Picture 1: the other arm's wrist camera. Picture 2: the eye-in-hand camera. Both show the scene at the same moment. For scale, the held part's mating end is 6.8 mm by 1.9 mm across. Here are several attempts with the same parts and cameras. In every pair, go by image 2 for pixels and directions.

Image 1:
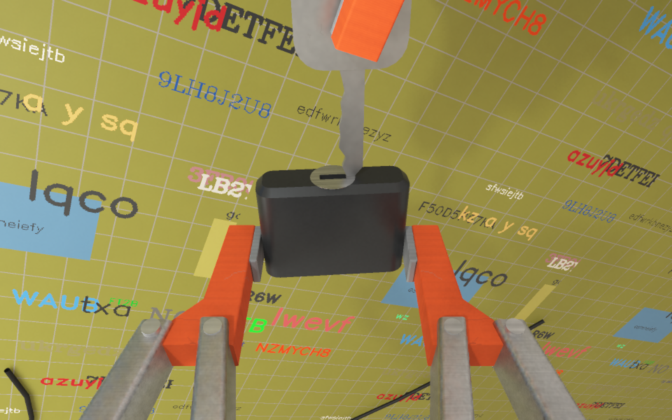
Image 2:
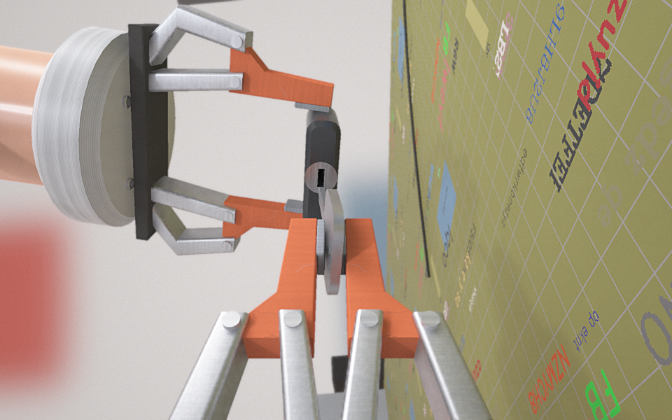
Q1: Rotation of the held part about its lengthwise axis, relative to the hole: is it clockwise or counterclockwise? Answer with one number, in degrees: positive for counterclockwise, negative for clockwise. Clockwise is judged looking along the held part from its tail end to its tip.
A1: -0.3
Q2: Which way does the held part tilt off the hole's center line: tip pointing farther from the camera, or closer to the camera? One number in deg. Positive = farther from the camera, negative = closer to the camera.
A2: -0.2
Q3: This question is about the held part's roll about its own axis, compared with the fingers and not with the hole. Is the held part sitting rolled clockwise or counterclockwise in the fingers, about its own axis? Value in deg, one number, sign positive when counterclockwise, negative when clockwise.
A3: -4.1
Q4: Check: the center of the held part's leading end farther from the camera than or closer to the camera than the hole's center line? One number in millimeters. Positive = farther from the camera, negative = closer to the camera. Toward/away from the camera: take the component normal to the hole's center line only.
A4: 5

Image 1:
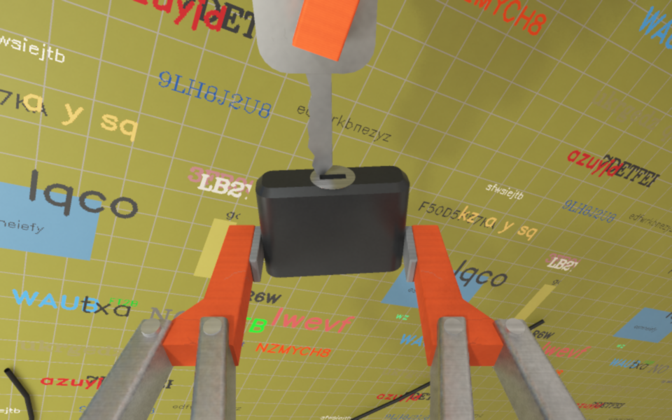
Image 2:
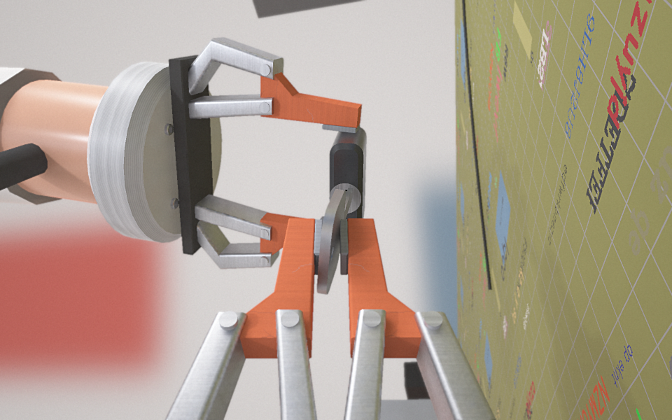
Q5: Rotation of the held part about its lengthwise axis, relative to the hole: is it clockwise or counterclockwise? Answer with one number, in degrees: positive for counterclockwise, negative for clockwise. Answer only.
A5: -5.0
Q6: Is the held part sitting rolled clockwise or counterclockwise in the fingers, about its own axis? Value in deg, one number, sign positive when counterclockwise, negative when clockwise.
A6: -5.0
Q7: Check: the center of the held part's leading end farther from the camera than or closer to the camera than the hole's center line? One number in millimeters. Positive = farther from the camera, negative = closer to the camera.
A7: -4

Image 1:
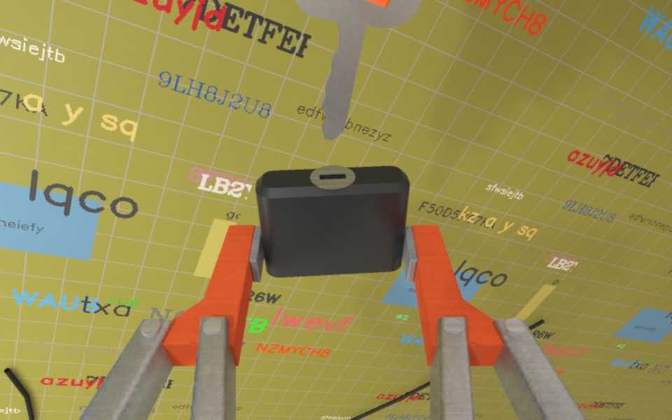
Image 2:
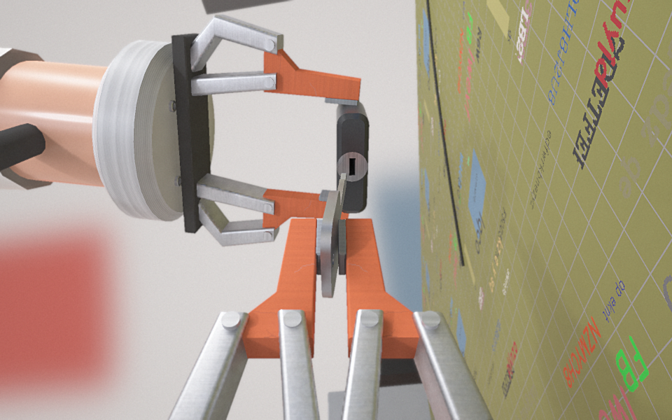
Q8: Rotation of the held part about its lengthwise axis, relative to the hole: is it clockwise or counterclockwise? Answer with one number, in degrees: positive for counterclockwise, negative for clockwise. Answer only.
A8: 0.0
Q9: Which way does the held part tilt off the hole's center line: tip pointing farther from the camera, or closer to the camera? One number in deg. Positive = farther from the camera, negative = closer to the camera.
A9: -9.1
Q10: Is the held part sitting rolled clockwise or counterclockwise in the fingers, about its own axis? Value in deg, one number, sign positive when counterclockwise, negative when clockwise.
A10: 0.5
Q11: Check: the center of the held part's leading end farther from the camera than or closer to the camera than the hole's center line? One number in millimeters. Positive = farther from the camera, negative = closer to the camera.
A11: -1

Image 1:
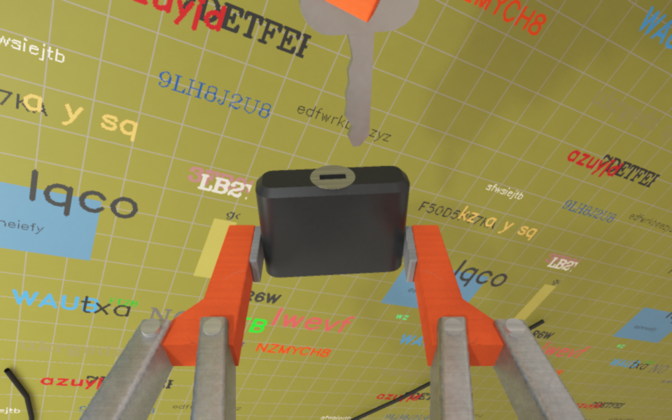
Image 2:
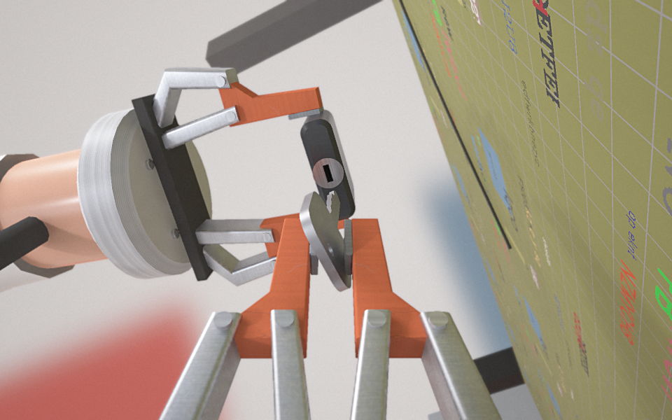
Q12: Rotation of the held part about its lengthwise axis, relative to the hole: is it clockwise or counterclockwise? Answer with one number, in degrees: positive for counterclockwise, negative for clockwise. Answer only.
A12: 10.0
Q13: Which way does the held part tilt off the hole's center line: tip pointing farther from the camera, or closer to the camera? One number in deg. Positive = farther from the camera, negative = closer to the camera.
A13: -1.0
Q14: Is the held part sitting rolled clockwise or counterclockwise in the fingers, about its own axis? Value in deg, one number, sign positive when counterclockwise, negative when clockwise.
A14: 26.5
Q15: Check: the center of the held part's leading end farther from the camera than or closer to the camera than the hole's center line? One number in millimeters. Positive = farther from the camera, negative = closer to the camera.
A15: 6

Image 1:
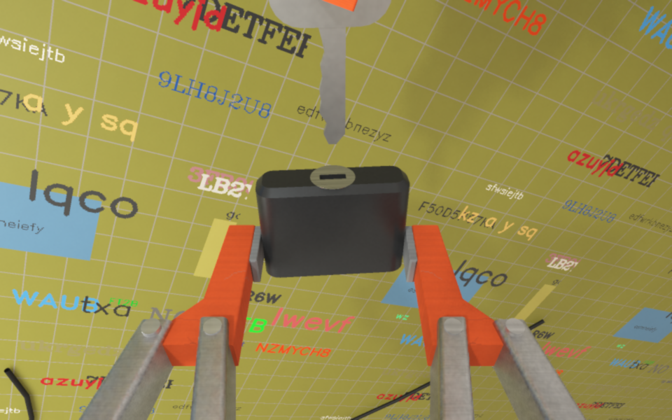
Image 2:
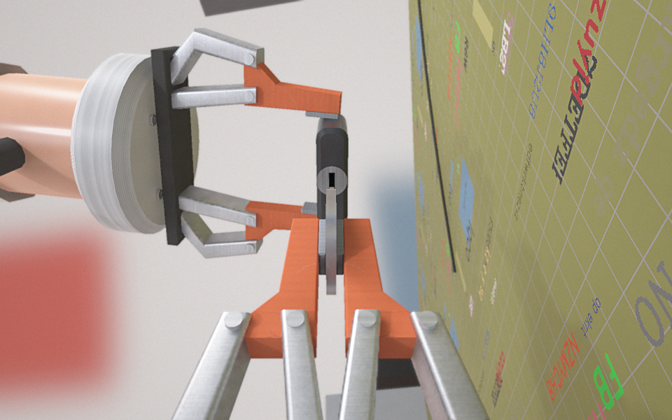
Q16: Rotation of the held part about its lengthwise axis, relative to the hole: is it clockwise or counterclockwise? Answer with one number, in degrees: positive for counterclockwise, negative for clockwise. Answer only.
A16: 0.0
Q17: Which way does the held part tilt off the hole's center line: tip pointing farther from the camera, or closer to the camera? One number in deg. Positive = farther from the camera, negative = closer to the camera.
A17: 0.0
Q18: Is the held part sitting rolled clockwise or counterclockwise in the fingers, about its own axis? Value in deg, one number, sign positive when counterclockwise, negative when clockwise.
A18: 0.0
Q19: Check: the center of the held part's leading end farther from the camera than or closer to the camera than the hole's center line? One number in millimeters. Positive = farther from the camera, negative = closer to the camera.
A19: 0

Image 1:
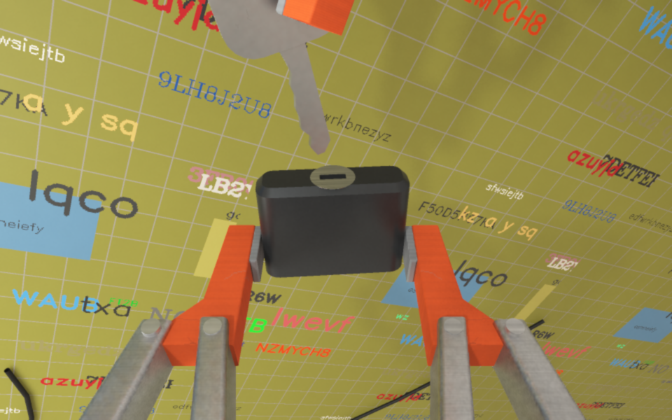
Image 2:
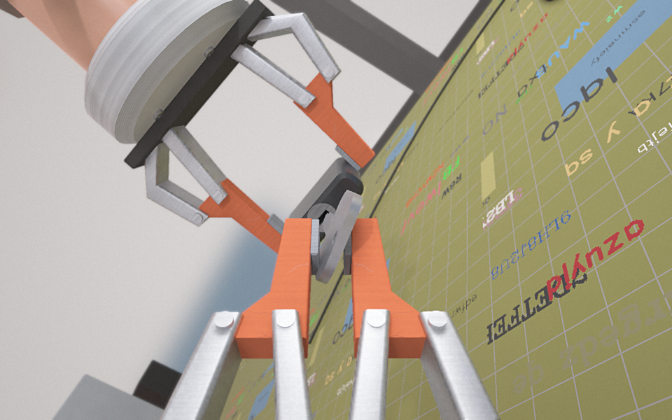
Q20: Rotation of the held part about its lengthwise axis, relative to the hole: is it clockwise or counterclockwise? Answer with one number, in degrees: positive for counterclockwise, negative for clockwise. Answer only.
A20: 15.7
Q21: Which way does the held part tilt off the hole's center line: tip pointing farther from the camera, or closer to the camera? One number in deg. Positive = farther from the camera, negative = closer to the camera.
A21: 12.7
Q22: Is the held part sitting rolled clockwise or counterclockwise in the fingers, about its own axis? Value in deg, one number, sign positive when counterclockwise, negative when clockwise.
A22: -23.0
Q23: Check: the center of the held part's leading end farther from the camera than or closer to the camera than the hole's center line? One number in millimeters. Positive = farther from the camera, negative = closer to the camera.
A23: -3
